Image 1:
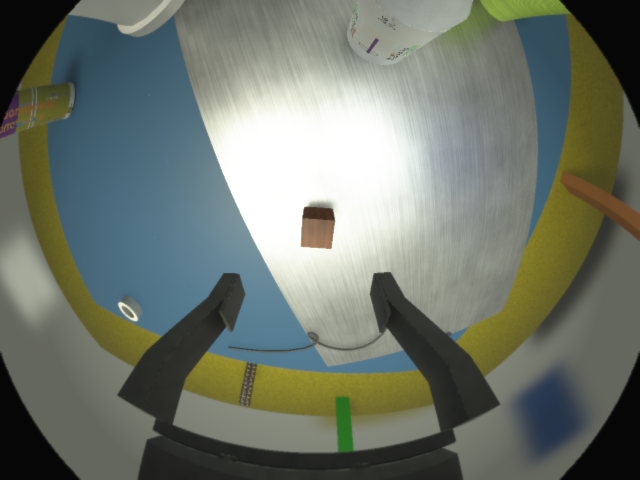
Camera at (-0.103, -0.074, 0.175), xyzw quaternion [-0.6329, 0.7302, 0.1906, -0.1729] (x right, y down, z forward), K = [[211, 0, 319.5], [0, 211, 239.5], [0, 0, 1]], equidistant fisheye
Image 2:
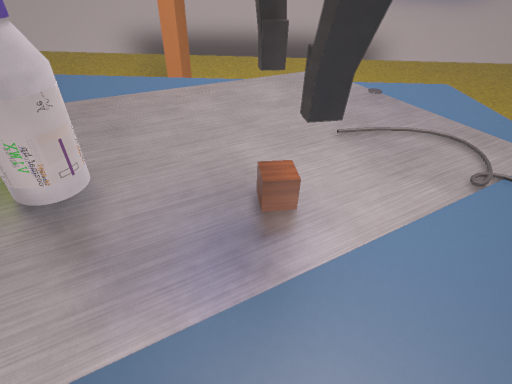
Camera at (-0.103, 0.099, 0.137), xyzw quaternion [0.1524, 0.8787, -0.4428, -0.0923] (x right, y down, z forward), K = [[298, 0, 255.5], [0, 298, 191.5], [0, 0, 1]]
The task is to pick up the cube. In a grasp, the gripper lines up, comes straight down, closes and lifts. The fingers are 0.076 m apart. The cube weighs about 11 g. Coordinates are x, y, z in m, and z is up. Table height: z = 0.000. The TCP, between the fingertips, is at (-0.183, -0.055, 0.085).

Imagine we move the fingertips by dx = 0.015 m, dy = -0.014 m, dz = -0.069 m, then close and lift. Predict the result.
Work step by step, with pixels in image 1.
Open fingertips: (277, 212) and (368, 212)
Their height above the table: 0.016 m
Way in: clear.
The fingers overlap it by 0.010 m from their tips.
Width at the pads: 0.026 m
Once gripped, the pads press on it head-on.
Weight: about 11 g
Center of mass: (317, 227), 0.011 m horizontally from the middle of where it's gripped
The pads can hold that.
Answer: It's held firmly, and lifts cleanly.
